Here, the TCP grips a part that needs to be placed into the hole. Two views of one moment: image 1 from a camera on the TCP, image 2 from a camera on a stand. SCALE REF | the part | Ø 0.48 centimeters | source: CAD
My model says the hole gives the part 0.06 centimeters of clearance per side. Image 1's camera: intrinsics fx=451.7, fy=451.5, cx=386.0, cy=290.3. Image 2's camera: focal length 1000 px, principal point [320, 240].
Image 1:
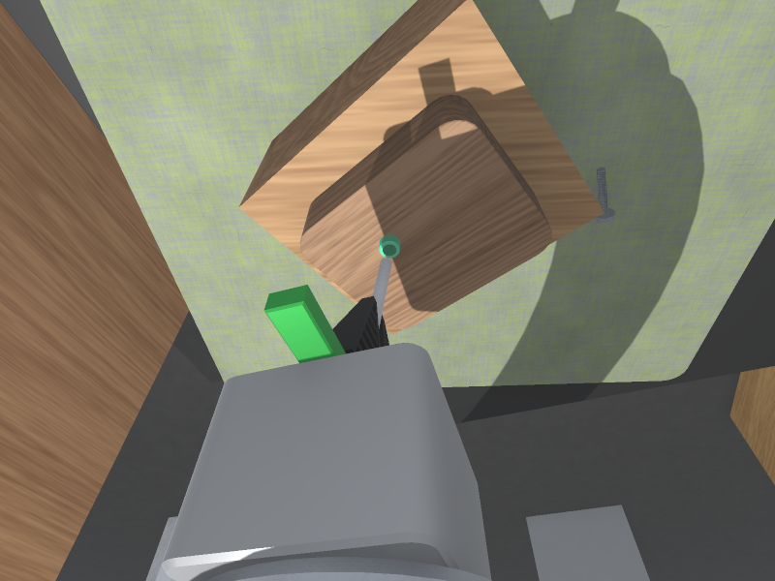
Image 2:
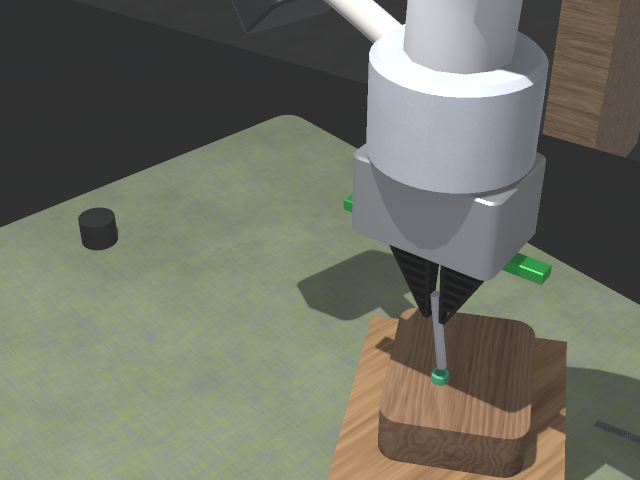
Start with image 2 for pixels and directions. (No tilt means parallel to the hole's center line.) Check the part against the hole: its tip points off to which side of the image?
Right

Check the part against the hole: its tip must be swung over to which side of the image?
Left

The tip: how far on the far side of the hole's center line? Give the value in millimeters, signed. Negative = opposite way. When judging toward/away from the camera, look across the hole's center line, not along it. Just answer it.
-2

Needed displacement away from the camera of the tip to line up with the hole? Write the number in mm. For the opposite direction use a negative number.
2

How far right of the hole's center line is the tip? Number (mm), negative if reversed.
0
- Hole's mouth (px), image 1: [389, 250]
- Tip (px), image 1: [386, 262]
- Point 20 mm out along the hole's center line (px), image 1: [389, 281]
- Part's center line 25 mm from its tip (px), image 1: [378, 299]
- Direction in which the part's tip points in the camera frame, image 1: [0.12, -0.59, 0.80]
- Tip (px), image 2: [441, 366]
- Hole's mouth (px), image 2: [440, 372]
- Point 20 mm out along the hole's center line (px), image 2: [443, 342]
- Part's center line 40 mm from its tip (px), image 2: [436, 303]
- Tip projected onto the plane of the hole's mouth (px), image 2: [440, 375]
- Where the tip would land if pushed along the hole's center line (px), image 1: [386, 253]
